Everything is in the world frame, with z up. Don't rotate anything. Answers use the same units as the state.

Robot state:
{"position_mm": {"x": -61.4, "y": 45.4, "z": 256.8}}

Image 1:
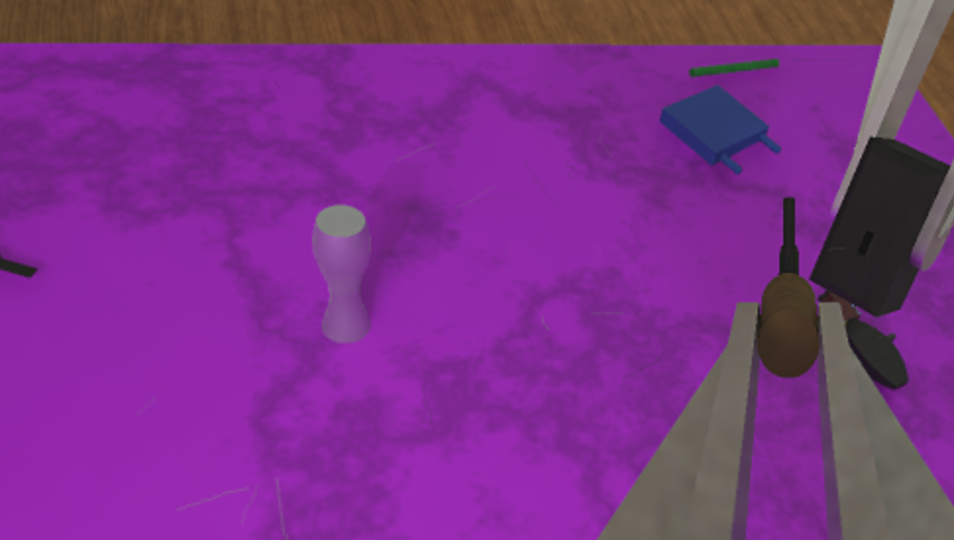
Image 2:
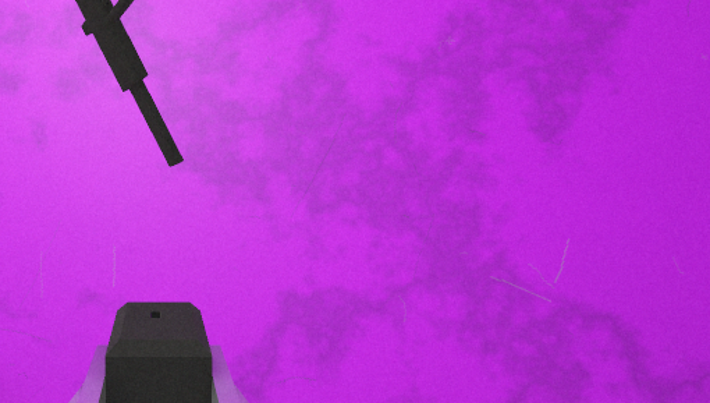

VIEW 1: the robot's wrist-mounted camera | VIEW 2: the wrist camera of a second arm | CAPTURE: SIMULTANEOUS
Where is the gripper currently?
{"x": -61.4, "y": 45.4, "z": 256.8}
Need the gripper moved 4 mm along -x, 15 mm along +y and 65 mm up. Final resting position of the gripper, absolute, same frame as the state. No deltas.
{"x": -65.4, "y": 60.4, "z": 321.8}
